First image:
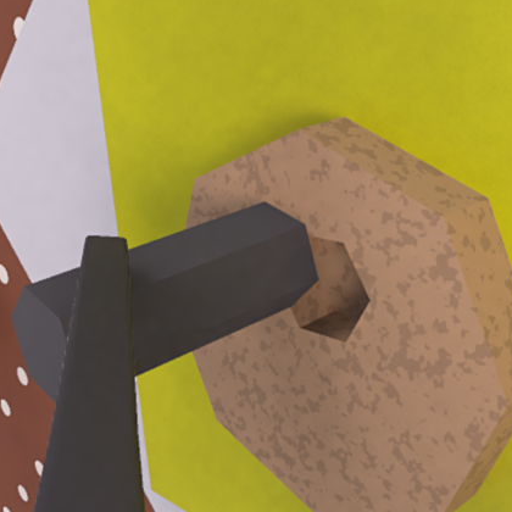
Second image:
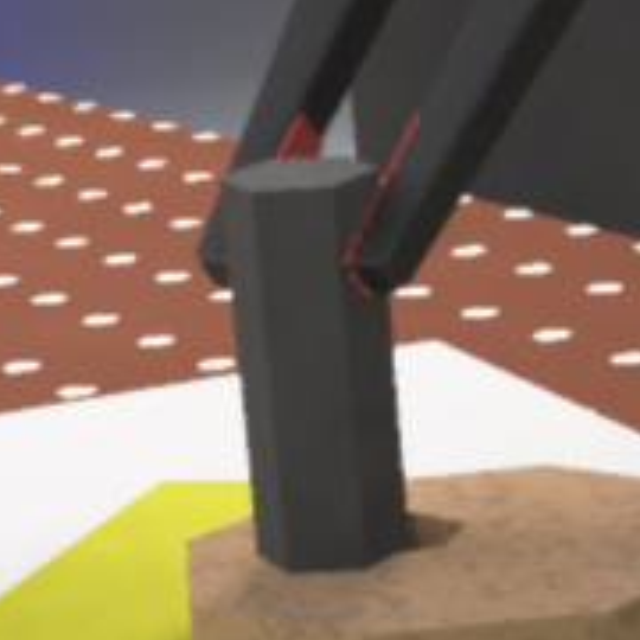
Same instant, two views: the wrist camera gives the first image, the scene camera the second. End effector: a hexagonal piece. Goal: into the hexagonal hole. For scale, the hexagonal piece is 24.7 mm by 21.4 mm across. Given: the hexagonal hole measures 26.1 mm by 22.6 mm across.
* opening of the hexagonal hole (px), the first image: (320, 287)
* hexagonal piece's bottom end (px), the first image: (278, 254)
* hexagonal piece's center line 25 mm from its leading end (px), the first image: (192, 289)
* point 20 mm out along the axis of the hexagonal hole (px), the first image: (255, 316)
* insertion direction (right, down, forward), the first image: [0.78, -0.31, 0.54]
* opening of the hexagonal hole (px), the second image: (389, 534)
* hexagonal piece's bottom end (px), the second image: (333, 550)
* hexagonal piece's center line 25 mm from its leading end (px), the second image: (319, 399)
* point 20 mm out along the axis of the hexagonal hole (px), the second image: (379, 414)
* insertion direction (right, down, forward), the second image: [0.09, 0.96, 0.27]
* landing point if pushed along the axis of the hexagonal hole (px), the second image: (334, 554)
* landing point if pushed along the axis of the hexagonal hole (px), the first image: (280, 253)
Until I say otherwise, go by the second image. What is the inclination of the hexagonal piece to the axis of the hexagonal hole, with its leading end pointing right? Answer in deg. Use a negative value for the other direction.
0
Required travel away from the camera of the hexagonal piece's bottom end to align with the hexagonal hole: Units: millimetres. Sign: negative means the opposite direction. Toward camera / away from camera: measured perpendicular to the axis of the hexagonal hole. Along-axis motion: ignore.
+8.5
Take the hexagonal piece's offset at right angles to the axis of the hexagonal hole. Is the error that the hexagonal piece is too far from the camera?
No
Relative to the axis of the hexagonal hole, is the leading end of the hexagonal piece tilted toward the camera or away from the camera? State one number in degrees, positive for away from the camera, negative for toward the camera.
+3
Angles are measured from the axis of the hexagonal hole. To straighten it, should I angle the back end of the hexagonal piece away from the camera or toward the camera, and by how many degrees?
Away from the camera, 3 degrees
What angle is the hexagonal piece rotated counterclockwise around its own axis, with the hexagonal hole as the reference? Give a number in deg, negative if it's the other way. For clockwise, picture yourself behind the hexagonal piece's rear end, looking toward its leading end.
-16
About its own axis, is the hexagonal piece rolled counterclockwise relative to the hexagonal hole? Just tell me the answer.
no
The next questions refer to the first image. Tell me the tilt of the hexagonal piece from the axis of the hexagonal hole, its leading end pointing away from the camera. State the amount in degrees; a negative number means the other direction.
-3
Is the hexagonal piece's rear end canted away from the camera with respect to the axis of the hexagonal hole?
yes
